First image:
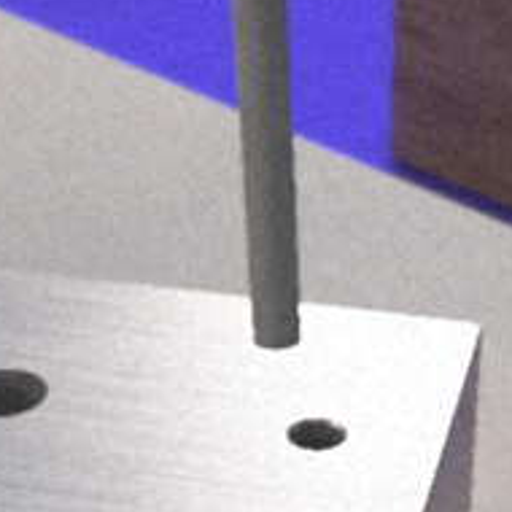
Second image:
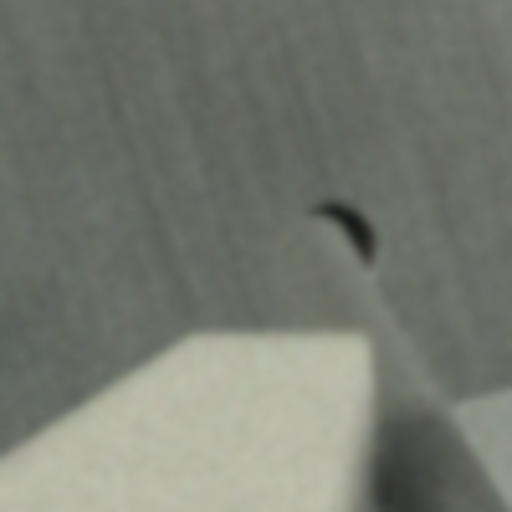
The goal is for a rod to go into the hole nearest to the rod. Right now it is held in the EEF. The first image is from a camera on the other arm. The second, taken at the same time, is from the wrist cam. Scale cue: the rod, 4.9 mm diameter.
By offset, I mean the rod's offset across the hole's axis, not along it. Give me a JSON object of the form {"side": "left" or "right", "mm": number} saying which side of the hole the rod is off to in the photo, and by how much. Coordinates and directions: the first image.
{"side": "left", "mm": 3.8}
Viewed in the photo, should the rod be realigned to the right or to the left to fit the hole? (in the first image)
Right
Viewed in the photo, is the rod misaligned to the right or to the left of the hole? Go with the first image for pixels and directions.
Left
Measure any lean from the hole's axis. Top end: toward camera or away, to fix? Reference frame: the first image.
toward
